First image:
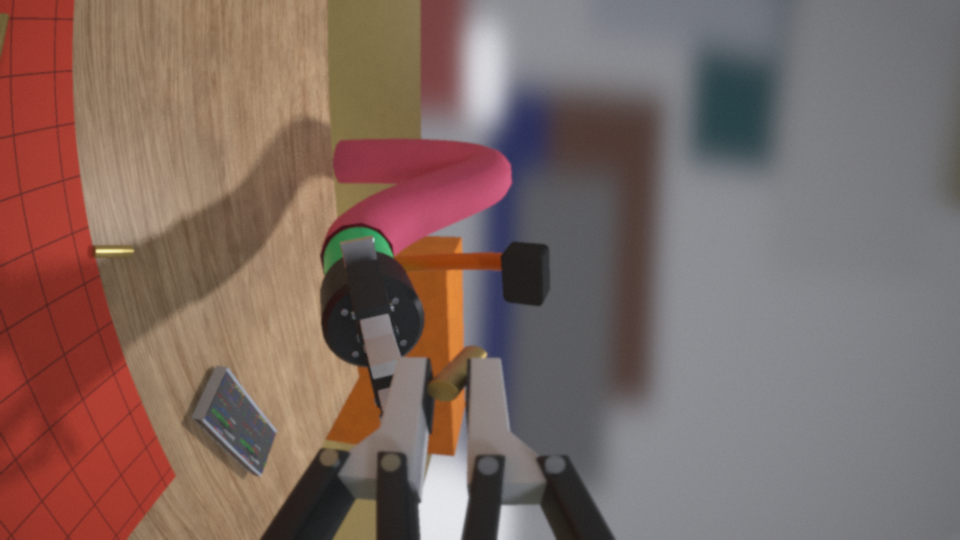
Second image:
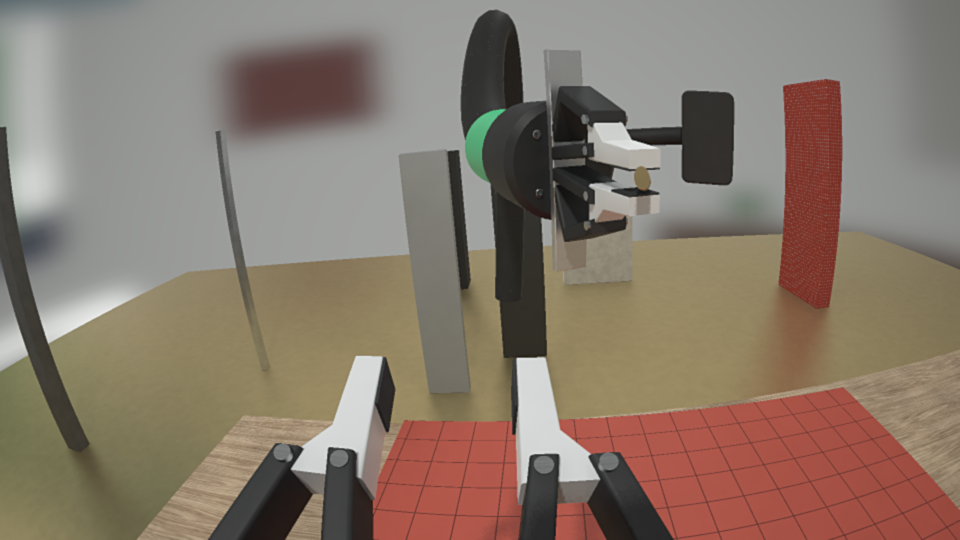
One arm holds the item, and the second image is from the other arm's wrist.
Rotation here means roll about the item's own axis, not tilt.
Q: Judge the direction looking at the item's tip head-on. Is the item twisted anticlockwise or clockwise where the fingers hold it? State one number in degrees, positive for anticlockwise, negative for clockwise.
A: 6
